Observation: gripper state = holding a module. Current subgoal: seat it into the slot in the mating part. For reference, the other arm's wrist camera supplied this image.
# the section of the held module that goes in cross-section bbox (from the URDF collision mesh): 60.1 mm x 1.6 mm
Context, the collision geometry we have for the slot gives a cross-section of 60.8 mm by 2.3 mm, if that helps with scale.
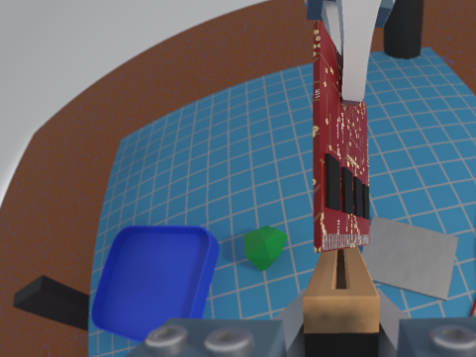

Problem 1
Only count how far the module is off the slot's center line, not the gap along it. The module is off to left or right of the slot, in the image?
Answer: Right

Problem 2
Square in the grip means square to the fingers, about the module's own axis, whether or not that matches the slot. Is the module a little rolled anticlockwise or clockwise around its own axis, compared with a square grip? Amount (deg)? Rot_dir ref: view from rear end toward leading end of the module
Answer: 22° clockwise

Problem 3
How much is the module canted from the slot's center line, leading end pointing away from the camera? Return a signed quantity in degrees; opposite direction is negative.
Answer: -6

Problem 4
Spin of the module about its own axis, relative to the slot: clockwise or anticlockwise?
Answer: Clockwise

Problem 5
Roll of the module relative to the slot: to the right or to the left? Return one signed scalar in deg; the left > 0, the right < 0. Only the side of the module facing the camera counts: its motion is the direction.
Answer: 15

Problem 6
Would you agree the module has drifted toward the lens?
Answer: No

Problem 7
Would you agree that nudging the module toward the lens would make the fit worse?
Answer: No
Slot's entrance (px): (340, 260)
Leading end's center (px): (350, 247)
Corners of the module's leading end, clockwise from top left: (315, 252), (365, 244), (369, 244), (322, 252)
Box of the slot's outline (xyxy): [335, 247, 346, 287]
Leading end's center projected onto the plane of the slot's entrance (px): (350, 257)
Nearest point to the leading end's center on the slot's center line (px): (340, 249)
